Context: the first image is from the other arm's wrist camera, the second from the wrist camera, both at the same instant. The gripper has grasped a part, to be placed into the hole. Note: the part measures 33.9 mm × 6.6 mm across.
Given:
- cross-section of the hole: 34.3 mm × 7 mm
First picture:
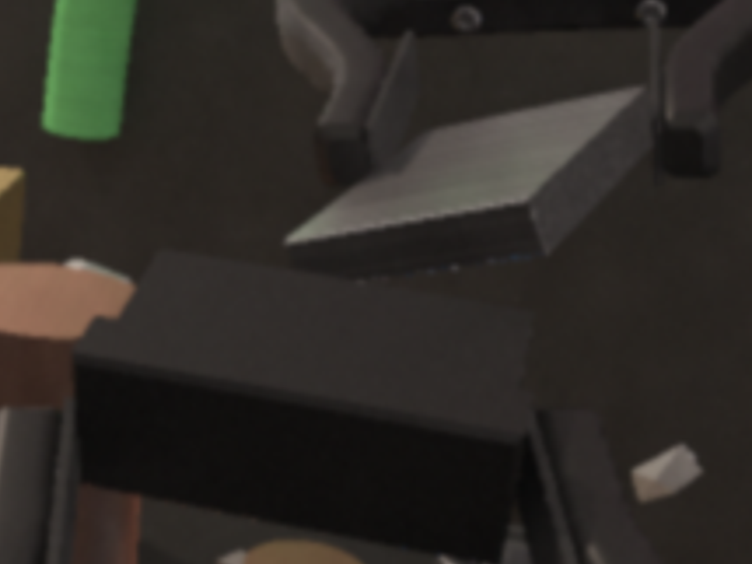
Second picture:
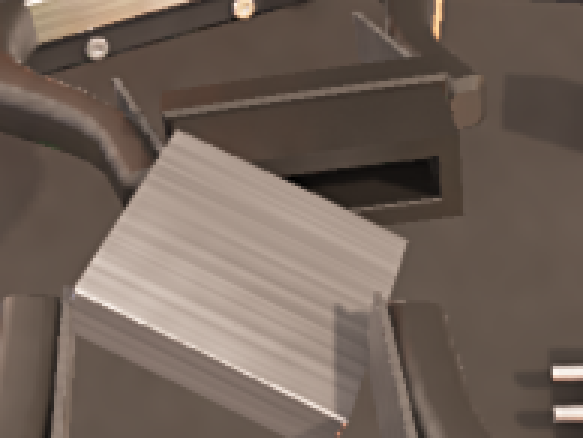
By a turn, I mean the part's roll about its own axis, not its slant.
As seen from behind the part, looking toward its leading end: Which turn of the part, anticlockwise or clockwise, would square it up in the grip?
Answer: Anticlockwise
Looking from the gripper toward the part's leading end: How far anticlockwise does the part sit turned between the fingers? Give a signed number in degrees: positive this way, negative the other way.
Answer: -16
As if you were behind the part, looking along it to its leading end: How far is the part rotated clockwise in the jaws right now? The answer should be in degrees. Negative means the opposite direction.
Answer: +16
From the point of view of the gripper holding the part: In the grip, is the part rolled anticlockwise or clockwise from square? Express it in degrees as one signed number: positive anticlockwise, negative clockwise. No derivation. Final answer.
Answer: -16
